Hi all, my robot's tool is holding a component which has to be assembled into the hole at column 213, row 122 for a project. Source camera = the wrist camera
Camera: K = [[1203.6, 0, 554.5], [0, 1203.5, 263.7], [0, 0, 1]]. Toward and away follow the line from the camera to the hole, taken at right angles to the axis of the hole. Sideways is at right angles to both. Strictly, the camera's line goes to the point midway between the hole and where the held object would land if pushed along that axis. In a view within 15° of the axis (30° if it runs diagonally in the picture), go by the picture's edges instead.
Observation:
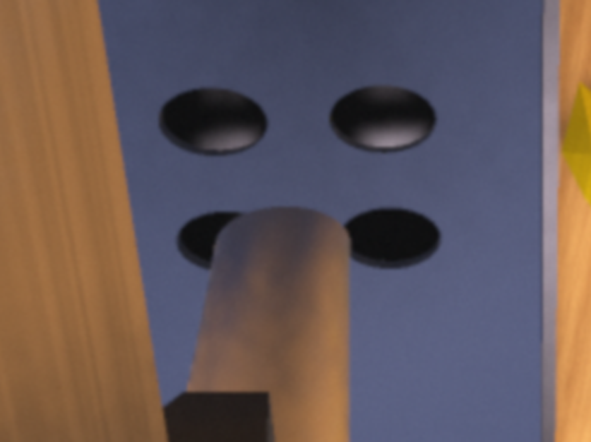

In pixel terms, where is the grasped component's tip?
(283, 245)
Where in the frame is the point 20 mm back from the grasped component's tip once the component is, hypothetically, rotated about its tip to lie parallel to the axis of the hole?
(260, 323)
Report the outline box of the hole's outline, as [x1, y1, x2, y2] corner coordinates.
[158, 87, 267, 156]
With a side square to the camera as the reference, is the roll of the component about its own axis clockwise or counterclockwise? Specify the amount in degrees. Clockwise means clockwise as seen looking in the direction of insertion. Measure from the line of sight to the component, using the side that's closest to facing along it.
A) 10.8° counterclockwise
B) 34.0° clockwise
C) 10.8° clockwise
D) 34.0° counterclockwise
A
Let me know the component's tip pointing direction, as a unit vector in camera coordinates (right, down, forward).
[-0.15, -0.49, 0.86]
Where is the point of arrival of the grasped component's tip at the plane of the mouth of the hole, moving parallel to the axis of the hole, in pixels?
(319, 122)
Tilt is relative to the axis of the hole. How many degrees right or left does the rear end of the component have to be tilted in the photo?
5.2° left.
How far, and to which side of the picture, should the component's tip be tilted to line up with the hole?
5.2° to the right
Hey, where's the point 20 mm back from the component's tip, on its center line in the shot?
(274, 329)
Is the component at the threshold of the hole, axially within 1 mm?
No
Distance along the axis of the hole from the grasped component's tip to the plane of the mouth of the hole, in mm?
44.6 mm
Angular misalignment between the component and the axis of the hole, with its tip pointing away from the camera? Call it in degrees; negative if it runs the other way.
-0.4
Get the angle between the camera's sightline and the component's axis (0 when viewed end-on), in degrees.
28.8
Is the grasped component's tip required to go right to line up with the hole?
No
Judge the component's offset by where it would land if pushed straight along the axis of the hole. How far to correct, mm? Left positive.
15.3 mm
